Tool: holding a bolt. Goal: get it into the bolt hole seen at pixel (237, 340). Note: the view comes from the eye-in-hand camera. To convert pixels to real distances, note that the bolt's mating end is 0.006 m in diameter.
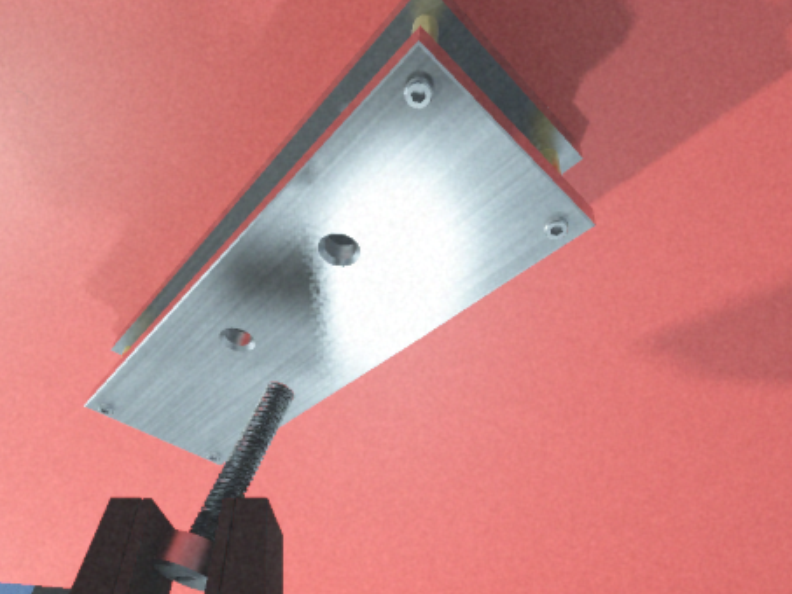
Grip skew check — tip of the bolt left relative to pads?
No
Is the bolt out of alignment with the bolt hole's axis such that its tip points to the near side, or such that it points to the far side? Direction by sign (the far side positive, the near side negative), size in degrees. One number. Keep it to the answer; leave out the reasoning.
-5
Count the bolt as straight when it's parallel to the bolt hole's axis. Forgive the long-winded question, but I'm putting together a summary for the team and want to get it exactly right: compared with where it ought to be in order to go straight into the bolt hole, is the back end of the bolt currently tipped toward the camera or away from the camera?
Away
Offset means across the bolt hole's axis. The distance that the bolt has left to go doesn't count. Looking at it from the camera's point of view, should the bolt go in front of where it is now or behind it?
behind
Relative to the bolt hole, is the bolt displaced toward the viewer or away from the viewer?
Toward the viewer
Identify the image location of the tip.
(281, 390)
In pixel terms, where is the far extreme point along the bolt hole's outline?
(235, 348)
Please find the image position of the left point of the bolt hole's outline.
(223, 336)
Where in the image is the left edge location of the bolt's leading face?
(267, 383)
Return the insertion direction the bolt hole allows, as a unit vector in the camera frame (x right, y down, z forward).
[0.08, -0.80, 0.59]
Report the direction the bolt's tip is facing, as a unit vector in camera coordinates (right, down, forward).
[0.30, -0.77, 0.56]
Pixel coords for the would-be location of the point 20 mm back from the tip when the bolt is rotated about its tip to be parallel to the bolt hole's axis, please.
(259, 480)
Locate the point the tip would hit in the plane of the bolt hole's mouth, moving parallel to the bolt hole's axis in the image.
(306, 283)
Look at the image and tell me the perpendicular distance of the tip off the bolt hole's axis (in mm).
29.8
